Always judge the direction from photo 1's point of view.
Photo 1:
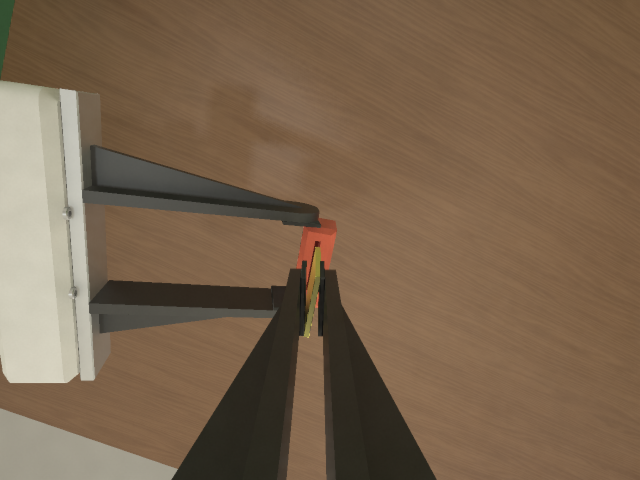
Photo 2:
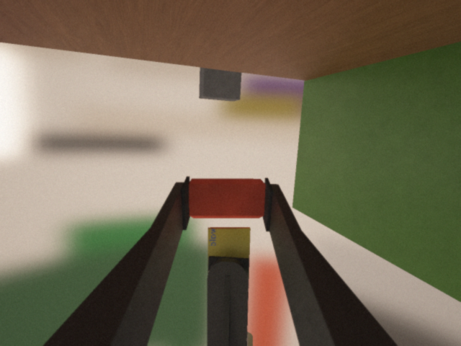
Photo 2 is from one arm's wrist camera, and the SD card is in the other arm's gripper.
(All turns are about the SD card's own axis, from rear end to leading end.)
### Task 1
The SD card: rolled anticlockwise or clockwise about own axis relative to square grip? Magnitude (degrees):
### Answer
clockwise, 9 degrees

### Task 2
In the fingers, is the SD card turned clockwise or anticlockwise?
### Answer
clockwise

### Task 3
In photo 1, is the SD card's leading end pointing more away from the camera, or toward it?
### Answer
away
